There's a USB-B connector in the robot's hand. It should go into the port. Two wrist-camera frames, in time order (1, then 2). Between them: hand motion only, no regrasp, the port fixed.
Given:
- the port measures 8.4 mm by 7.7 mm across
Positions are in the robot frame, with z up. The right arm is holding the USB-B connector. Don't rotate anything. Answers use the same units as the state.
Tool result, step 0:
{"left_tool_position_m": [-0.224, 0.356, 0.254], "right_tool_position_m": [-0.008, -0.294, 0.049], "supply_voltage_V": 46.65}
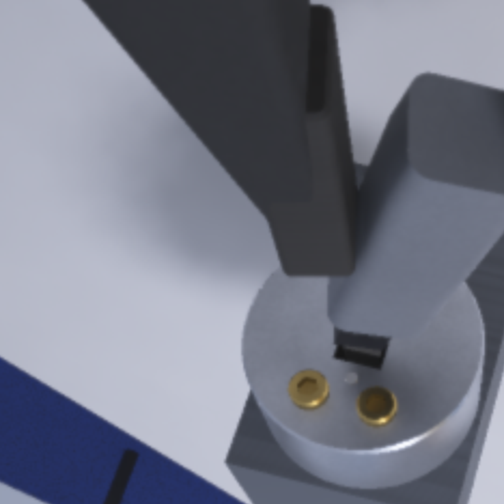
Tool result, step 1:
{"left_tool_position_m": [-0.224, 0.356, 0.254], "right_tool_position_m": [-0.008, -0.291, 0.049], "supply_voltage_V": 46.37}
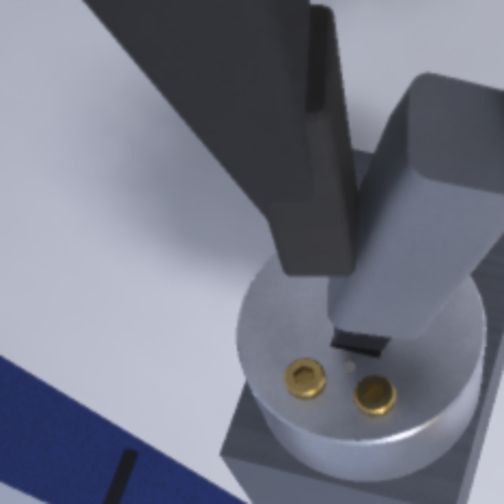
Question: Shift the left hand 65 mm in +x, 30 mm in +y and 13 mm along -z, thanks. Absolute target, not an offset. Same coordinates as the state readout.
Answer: [-0.159, 0.386, 0.241]
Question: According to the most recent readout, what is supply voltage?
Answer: 46.37 V
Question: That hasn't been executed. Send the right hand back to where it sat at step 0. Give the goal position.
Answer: [-0.008, -0.294, 0.049]
